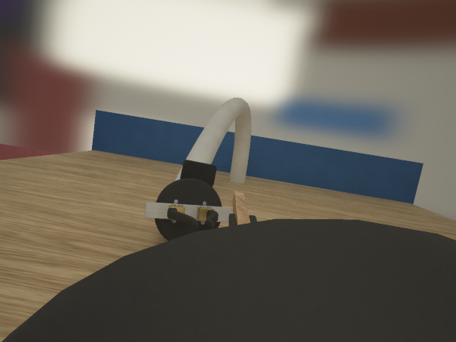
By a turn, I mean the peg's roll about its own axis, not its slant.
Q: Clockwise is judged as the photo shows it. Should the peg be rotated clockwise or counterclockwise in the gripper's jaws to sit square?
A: counterclockwise
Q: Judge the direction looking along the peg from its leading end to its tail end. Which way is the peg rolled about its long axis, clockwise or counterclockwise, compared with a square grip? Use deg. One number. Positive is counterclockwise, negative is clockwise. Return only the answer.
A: 9
